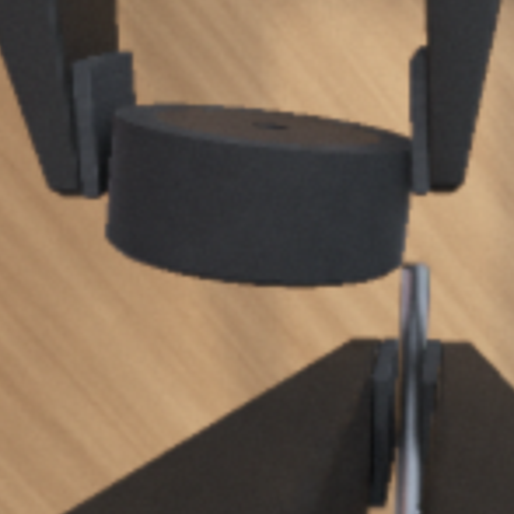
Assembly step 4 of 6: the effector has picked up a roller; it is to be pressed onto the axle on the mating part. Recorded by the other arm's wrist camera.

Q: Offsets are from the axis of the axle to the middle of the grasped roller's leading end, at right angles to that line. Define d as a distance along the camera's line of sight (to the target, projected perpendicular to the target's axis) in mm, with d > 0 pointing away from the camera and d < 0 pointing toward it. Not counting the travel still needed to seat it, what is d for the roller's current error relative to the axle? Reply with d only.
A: -7

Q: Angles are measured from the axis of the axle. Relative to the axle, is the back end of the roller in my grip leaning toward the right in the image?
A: Yes

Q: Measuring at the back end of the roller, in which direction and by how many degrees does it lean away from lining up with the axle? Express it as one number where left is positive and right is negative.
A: -5°

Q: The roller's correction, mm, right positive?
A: 20 mm
